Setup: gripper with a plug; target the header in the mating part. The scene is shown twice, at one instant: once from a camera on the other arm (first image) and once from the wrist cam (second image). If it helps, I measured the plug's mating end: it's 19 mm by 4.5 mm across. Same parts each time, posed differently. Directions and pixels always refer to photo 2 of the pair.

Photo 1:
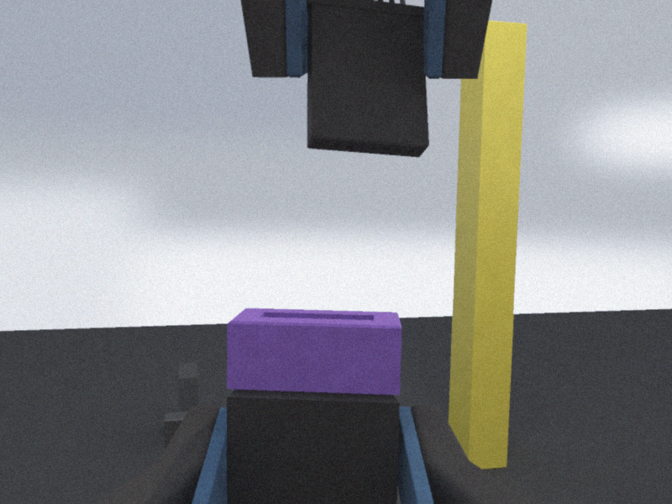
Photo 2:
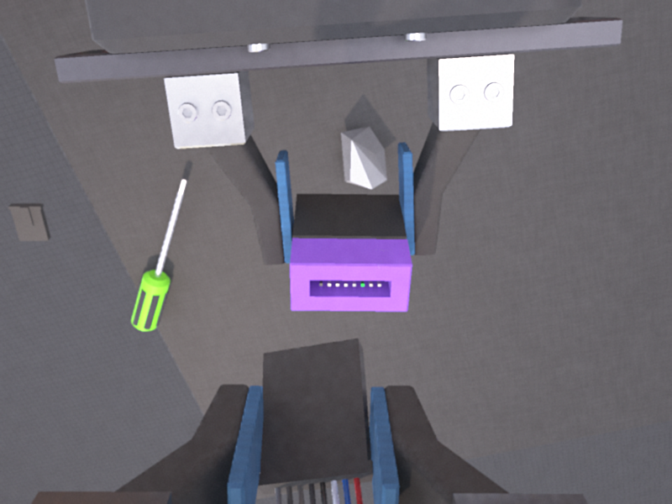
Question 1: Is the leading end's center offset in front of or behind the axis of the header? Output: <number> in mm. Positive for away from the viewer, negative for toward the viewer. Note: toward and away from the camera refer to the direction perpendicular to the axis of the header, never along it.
-6
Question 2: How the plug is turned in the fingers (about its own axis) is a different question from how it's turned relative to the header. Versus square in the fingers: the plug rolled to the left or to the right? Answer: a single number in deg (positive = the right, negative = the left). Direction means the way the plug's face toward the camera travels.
-15
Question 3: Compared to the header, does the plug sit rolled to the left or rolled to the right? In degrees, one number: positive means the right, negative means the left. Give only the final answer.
-15
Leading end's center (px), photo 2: [313, 350]
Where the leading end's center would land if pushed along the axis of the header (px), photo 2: [316, 267]

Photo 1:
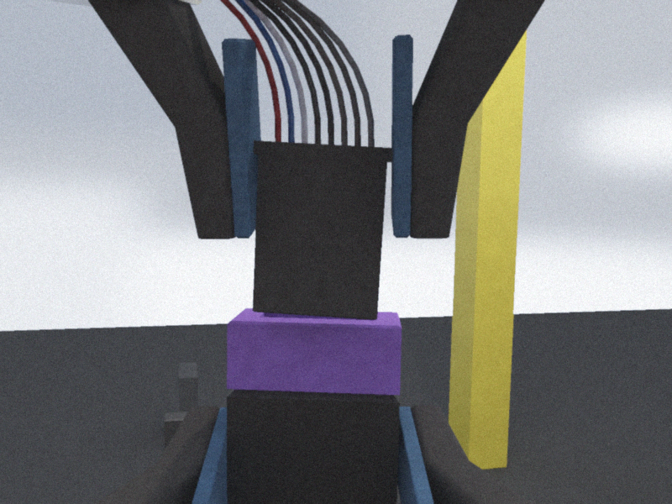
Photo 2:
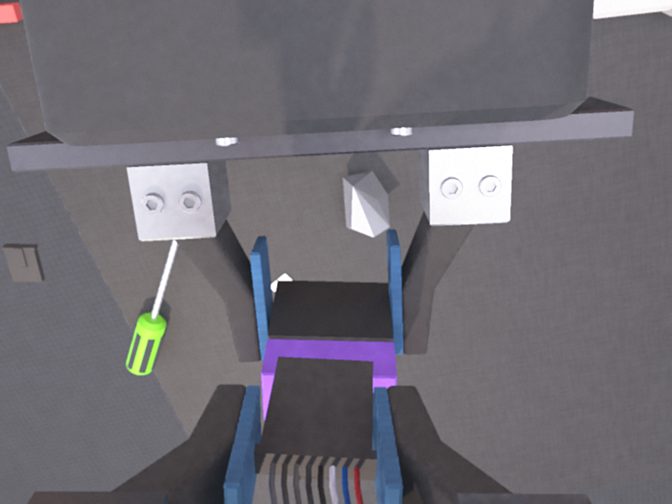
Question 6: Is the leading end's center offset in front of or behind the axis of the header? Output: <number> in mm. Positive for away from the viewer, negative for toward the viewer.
-12
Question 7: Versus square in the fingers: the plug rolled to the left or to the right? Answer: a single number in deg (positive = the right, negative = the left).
0
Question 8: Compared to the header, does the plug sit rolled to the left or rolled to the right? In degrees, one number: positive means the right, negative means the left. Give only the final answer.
0
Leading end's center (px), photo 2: [325, 366]
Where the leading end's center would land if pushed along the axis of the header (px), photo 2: [325, 358]

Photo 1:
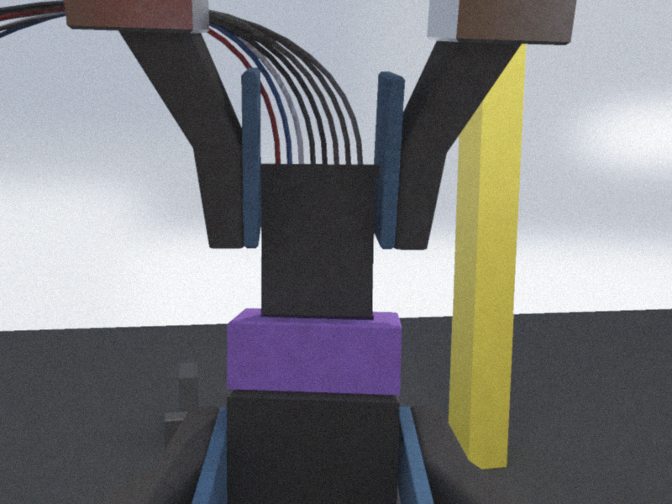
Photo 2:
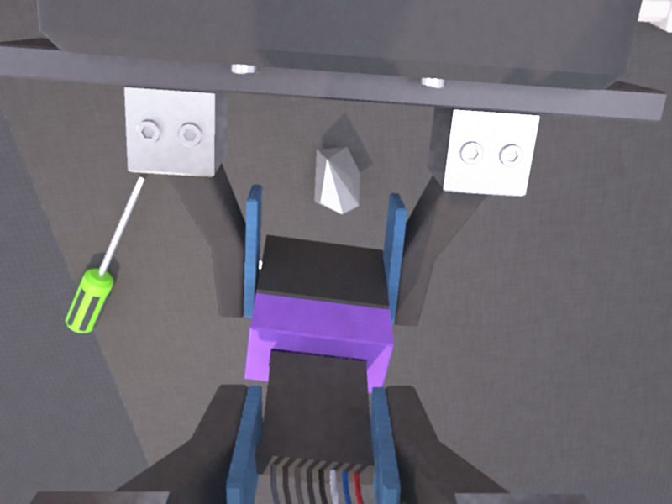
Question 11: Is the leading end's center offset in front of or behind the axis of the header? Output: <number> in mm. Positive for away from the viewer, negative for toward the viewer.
0
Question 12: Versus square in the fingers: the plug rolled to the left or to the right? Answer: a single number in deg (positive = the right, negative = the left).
8
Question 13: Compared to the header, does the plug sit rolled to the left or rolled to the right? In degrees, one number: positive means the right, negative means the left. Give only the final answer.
0
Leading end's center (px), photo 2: [317, 363]
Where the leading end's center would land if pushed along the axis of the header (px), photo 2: [317, 362]
